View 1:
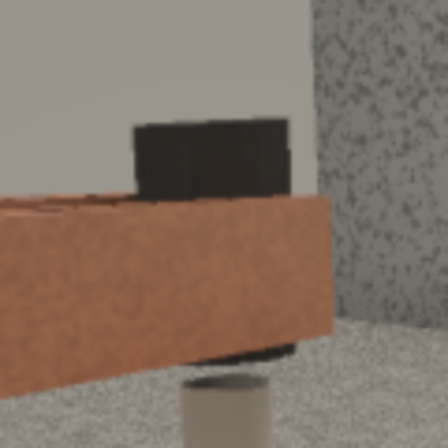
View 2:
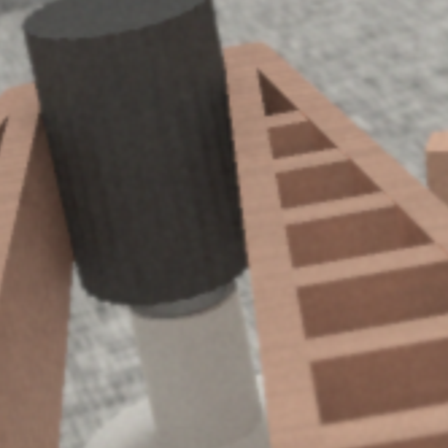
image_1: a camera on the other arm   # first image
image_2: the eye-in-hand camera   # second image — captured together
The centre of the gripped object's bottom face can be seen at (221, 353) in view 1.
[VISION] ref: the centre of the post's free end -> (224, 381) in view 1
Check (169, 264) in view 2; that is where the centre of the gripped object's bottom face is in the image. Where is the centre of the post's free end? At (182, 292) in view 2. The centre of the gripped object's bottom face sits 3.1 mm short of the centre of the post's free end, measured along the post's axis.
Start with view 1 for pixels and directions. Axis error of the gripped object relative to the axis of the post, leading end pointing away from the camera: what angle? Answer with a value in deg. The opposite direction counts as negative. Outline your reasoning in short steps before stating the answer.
If it were straight, the gripped object would be seen about 81° from end-on
It's seen about 81° from end-on
Its upper end leans 81 - 81 = 0°
Answer: 0
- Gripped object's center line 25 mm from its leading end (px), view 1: (210, 122)
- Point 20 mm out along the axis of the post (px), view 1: (215, 199)
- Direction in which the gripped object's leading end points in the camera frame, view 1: [0.05, 0.96, 0.26]
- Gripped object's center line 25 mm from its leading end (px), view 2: (116, 7)
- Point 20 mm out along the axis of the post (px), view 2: (140, 93)
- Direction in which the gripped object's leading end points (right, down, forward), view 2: [0.18, 0.92, 0.36]
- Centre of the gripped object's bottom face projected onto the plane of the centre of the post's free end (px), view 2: (175, 293)
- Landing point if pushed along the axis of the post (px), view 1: (222, 381)
